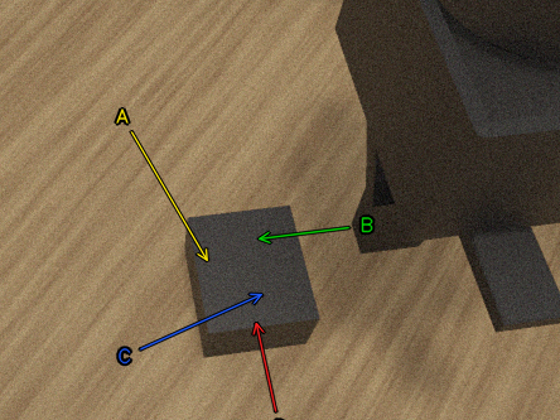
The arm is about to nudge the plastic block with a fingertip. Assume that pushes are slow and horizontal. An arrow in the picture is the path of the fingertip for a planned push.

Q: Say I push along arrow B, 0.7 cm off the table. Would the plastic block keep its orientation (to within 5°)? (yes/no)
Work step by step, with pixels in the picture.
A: The push goes from (349, 227) to (259, 238).
In the picture, it goes mostly left.
The center of mass is at (247, 281). Projected to the push's height, it's at (245, 287).
The push's line passes above the center of mass.
Pushing left, above the center of mass, turns it counterclockwise.
Answer: no
